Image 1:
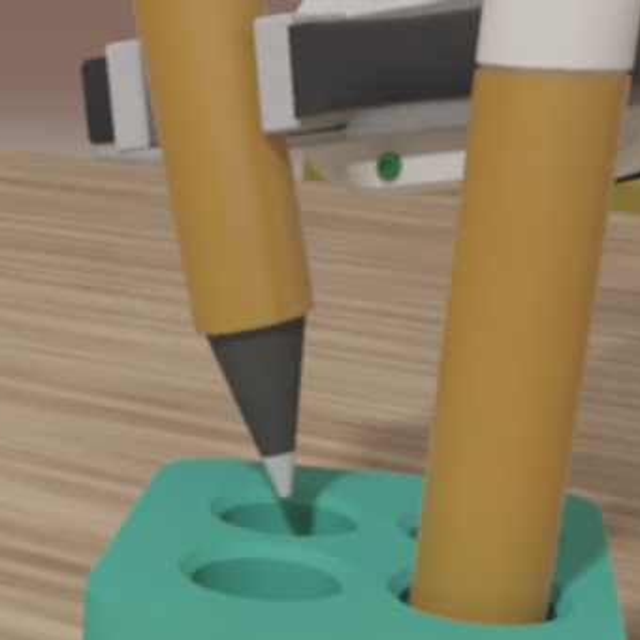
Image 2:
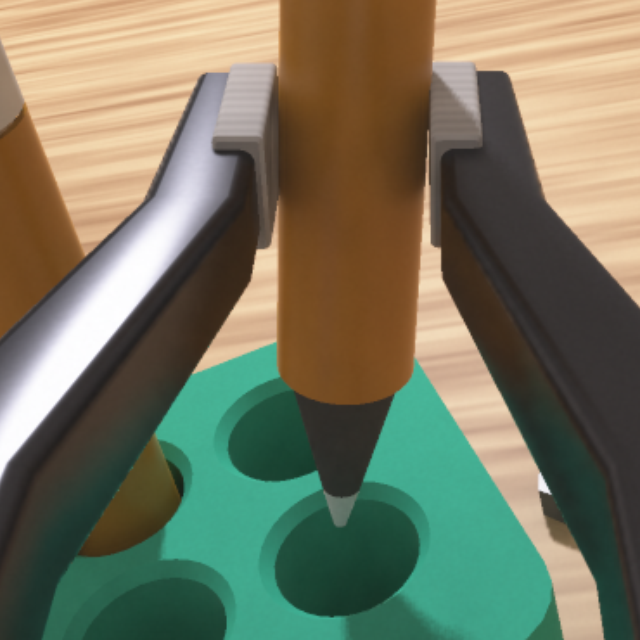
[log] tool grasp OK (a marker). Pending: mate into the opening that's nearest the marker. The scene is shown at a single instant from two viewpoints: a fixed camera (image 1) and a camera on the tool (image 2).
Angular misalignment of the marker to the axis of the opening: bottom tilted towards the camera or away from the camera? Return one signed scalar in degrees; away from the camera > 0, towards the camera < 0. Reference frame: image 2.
-1

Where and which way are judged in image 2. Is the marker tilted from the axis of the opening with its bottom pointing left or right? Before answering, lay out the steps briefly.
Bottom at [340, 522]
50 mm back along its center line: [350, 208]
If it were straight, that would be at [249, 230]
The difference has a component of 104.2 px right
At about 8.25 px/mm, that's 104.2 / 8.25 = 12.6 mm
Its rear end leans asin(12.6 / 50) = 15° that way, so its bottom points left
=> Left
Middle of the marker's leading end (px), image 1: [285, 495]
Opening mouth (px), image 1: [288, 511]
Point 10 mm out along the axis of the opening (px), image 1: [294, 447]
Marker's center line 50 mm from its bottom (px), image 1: [226, 158]
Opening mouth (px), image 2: [344, 546]
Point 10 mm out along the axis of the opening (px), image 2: [328, 495]
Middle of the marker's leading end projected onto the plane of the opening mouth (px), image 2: [344, 537]
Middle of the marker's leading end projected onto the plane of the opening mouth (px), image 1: [283, 513]
